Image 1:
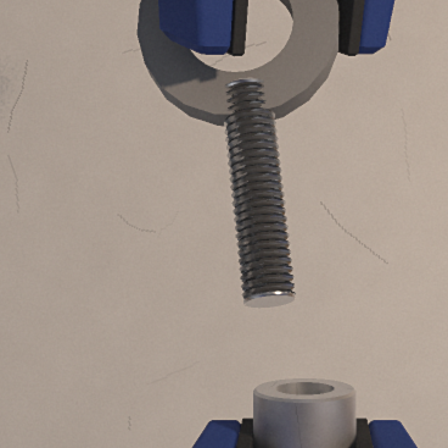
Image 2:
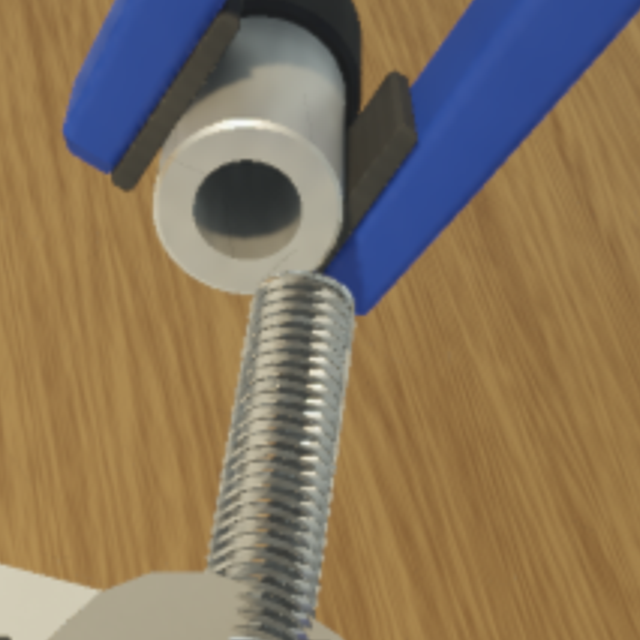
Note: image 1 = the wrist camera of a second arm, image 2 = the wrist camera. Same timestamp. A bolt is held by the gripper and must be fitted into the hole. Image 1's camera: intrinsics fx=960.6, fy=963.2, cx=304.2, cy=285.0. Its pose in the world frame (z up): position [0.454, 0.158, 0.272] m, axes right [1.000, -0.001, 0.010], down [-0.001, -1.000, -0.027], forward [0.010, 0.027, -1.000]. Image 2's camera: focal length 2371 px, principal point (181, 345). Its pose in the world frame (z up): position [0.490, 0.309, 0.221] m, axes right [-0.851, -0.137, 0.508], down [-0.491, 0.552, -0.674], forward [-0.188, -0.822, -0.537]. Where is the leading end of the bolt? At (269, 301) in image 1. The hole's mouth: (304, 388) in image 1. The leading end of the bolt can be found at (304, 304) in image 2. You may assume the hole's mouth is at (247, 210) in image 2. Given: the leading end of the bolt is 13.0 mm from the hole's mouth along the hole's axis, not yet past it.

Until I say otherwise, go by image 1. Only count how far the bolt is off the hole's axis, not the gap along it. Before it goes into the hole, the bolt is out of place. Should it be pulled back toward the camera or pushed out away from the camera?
Pushed out

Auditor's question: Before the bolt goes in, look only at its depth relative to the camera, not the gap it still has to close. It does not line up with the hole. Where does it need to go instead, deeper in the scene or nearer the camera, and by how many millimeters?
Deeper in the scene, 1.0 mm

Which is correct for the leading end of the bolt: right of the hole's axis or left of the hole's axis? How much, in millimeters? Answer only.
5.1 mm left

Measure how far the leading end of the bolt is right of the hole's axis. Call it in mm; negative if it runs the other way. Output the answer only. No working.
-5.1

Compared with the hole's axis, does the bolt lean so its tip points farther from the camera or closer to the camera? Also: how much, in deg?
20 degrees closer

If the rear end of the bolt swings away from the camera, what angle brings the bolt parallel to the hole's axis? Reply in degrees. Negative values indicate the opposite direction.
-20

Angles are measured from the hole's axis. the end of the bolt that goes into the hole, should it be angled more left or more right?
left

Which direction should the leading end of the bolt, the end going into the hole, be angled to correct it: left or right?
left
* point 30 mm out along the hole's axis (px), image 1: (304, 183)
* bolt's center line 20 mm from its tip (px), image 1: (255, 172)
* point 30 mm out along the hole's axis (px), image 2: (228, 388)
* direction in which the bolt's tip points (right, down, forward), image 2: [0.15, -0.74, 0.66]
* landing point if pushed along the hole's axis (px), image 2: (307, 232)
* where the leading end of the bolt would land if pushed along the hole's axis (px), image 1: (270, 389)
